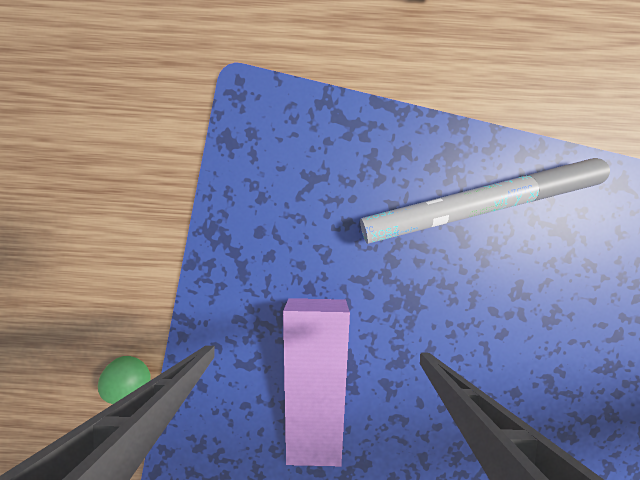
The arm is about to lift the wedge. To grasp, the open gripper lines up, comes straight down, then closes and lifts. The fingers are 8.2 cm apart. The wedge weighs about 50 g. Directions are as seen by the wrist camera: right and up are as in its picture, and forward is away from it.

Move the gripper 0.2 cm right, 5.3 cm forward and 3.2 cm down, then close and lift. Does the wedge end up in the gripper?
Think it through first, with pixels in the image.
Open fingertips: [255, 362] and [387, 366]
Their height above the table: 1.1 cm
Way in: clear.
The fingers overlap it by 0.5 cm from their tips.
Width at the pads: 3.6 cm
Once gripped, the pads press on it head-on.
Weight: about 50 g
Center of mass: [315, 368], 0.5 cm horizontally from the middle of where it's gripped
The pads can hold that.
Answer: Yes
